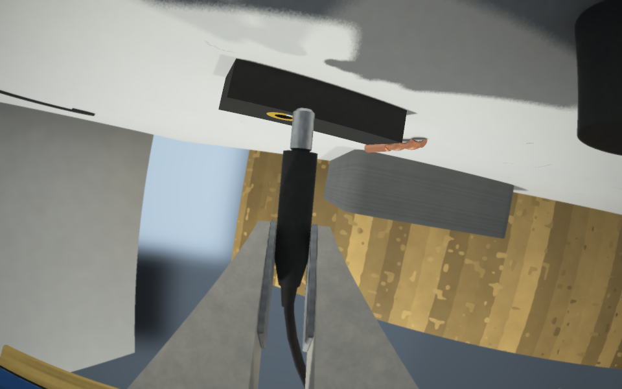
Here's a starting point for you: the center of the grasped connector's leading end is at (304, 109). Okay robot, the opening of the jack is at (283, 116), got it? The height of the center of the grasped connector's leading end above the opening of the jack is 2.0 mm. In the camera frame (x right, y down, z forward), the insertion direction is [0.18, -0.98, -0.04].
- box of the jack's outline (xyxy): [274, 114, 292, 119]
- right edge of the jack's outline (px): (293, 118)
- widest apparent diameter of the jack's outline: 19 px
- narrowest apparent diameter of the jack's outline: 3 px
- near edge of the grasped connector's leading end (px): (304, 108)
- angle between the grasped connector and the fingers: 42°
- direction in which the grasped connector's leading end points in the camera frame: [0.09, -1.00, -0.03]
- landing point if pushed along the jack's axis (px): (305, 102)
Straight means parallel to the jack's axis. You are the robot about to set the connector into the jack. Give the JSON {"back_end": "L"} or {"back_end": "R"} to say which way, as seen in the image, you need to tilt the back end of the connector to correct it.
{"back_end": "L"}
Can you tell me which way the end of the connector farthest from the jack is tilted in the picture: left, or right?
Right
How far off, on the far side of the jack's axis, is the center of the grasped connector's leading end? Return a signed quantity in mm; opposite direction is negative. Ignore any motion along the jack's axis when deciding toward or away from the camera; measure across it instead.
-25.7
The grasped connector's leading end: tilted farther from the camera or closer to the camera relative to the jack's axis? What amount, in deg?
farther, 1°
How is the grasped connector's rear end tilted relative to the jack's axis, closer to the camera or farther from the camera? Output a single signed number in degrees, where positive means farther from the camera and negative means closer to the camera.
-1
